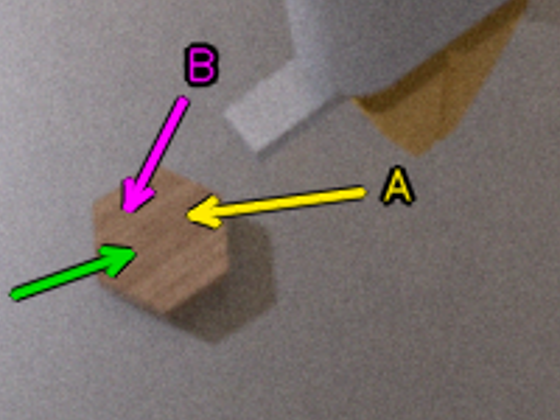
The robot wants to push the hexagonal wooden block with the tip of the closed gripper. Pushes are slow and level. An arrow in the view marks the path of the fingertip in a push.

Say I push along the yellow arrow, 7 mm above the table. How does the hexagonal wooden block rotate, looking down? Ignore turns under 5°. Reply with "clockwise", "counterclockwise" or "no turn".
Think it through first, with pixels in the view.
The push goes from [361, 192] to [193, 215].
In the view, it goes mostly left.
The center of mass is at [160, 242].
The push's line passes above the center of mass.
Pushing left, above the center of mass, turns it counterclockwise.
Answer: counterclockwise
